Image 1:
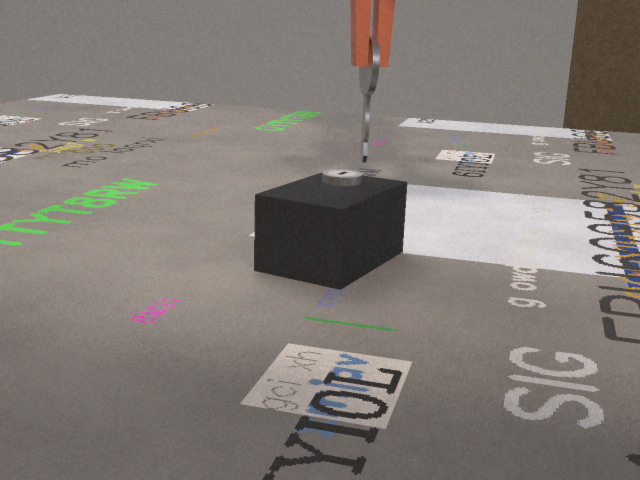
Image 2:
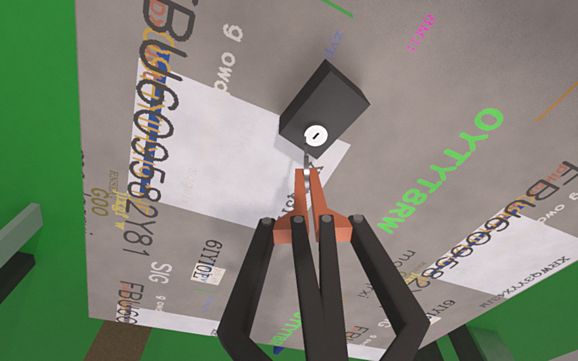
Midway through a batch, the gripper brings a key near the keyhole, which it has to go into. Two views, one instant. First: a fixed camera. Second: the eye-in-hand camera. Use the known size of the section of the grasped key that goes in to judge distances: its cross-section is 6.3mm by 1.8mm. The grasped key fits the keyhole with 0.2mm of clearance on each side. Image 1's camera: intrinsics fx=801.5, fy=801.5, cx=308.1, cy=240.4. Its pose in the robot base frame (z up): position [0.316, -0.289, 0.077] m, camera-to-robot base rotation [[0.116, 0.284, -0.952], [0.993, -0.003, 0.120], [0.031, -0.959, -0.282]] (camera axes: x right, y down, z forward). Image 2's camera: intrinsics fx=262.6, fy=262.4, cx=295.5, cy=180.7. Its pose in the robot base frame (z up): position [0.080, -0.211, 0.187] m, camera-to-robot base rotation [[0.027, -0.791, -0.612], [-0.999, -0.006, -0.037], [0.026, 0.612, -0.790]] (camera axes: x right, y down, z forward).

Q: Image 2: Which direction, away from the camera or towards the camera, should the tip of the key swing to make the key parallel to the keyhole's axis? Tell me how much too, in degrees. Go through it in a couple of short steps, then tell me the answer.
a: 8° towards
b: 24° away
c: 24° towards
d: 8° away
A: If it were straight, the key would be seen about 28° from end-on
It's seen about 36° from end-on
Its rear end leans 36 - 28 = 8° away from the camera, so its tip points towards the camera
=> d
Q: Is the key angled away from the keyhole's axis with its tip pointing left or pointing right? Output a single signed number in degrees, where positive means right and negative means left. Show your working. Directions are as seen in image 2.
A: Tip at (305, 136)
50 mm back along its center line: (306, 185)
If it were straight, that would be at (309, 177)
The difference has a component of 4.3 px left
At about 1.67 px/mm, that's 4.3 / 1.67 = 2.6 mm
Its rear end leans asin(2.6 / 50) = 3° that way, so its tip points right
=> 3
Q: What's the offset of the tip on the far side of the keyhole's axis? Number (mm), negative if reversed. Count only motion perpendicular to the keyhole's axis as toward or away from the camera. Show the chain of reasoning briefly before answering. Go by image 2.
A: Image 2: tip at (305, 136), keyhole at (315, 136)
Image 1: tip at (363, 162), keyhole at (342, 173)
Let g be the gap along the axis, d the offset away from image 2's camera, and s the offset to the right in image 2
s ≈ -8.1 mm
In image 2 it looks -0.8 mm out along the axis: 0.48 g + 0.88 d + 0.04 s = -0.8
In image 1 it looks 4.9 mm out along the axis: 0.98 g + 0.19 d - 0.07 s = 4.9
Solving: g = 5.1 mm, d = -3.3 mm
=> -3.3
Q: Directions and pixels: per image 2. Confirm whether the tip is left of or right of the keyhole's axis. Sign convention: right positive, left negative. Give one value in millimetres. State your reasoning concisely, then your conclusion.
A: Tip at (305, 136), keyhole at (315, 136)
Gap along the axis ≈ 5.1 mm
Pushed straight in, it lands at (304, 133)
Its miss has a component of 10.6 px left
Scale that way ≈ 1.32 px/mm
Offset = 10.6 / 1.32 = 8.0 mm
=> -8.0
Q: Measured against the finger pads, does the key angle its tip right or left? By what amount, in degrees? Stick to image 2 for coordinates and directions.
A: 2° right
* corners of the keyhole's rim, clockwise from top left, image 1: (336, 174), (343, 171), (348, 172), (341, 174)
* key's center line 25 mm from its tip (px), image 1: (367, 102)
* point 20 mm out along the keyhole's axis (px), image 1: (344, 126)
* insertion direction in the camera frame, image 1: [-0.03, 0.96, 0.28]
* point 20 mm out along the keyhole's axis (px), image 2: (318, 149)
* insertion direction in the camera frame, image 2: [-0.03, -0.61, 0.79]
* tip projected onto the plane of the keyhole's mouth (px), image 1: (363, 174)
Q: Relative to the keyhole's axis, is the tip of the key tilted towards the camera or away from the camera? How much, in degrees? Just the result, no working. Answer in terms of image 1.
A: 8° towards
